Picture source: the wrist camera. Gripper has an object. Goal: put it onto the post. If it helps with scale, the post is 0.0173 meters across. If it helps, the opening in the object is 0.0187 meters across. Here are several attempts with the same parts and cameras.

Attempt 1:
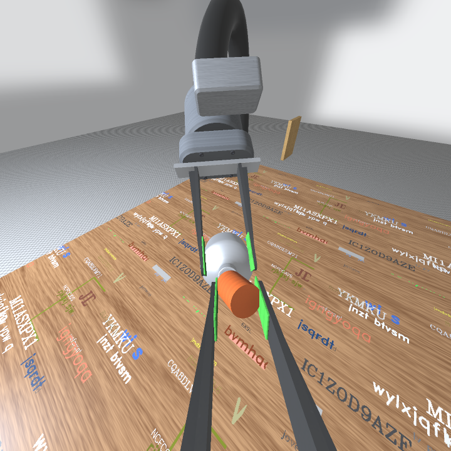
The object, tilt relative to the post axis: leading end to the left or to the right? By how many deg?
21° left
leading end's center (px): [229, 284]
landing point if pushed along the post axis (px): [228, 273]
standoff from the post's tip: 20.6 mm

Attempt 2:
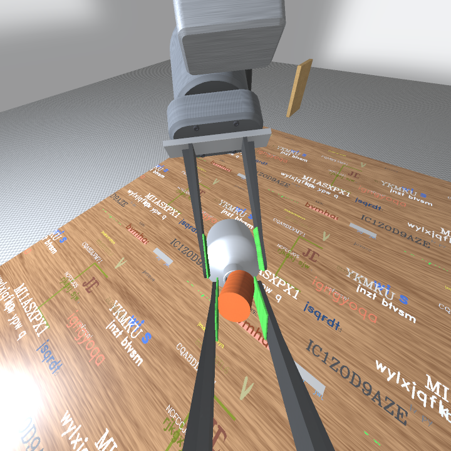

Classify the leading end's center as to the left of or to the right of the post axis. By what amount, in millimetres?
4.8 mm right

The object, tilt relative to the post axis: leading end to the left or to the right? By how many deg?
17° right
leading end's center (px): [241, 282]
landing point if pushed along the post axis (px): [240, 280]
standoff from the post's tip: 3.2 mm

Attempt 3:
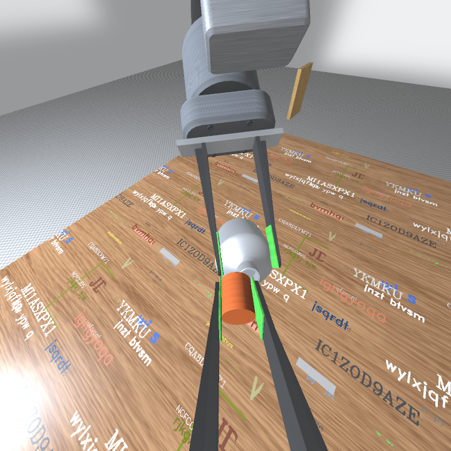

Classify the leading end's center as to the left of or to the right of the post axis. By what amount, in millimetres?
10.6 mm left

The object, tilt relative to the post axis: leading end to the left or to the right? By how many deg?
4° right
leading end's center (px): [235, 280]
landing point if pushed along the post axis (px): [235, 277]
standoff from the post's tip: 4.2 mm

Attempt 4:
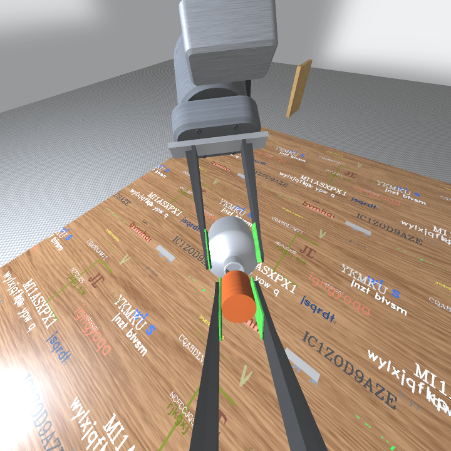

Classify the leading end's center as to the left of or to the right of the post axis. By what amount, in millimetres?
0.0 mm

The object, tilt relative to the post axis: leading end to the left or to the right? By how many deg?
0°
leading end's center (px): [235, 282]
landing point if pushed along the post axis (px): [234, 271]
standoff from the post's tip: 15.7 mm

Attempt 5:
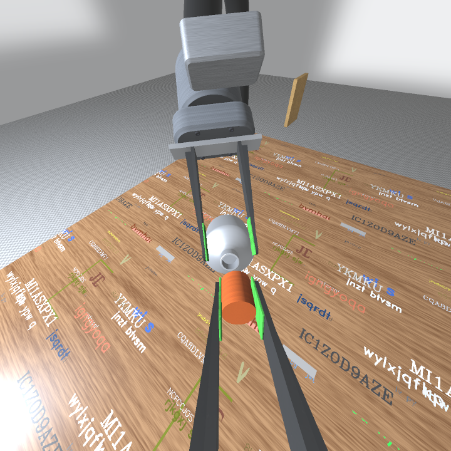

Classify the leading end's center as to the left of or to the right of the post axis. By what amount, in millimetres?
2.7 mm right
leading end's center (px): [235, 281]
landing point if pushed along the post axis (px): [233, 265]
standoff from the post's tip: 25.4 mm
